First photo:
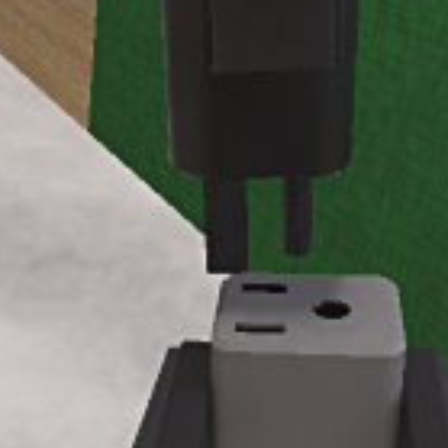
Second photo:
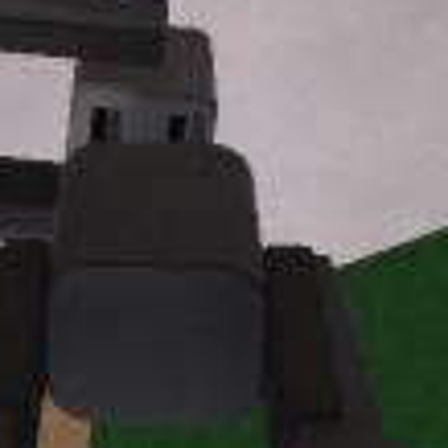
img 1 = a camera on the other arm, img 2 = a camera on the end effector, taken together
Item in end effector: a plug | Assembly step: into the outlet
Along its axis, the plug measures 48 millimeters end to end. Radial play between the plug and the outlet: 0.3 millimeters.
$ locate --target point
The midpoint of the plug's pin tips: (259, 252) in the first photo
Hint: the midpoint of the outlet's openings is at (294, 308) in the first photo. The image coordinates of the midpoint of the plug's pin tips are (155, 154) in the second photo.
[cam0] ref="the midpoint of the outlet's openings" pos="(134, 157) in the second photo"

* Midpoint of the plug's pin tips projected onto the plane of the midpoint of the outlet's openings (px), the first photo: (259, 298)
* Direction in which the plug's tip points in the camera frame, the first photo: [0.01, 0.88, 0.48]
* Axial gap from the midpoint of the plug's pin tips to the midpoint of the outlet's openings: 8.3 mm
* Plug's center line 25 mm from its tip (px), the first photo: (258, 99)
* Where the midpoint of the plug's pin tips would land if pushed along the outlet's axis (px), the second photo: (155, 129)
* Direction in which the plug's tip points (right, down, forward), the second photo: [0.09, -0.50, 0.86]

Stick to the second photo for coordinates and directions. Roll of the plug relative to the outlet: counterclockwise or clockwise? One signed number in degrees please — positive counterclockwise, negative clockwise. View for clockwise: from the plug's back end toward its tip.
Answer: 6

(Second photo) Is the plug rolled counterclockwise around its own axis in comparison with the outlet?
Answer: Yes
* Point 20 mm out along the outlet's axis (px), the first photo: (296, 192)
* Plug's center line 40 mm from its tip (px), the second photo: (154, 309)

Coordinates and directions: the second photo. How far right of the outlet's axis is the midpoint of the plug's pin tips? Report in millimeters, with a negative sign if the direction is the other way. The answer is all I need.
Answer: 3.5

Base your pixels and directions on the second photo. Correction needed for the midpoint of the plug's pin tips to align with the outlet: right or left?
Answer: Left

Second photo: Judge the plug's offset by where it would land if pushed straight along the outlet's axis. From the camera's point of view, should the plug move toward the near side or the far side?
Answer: Toward the far side.

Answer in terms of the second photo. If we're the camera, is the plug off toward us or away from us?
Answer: toward us
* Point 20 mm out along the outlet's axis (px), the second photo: (131, 223)

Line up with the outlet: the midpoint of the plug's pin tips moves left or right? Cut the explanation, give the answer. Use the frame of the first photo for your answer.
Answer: Right
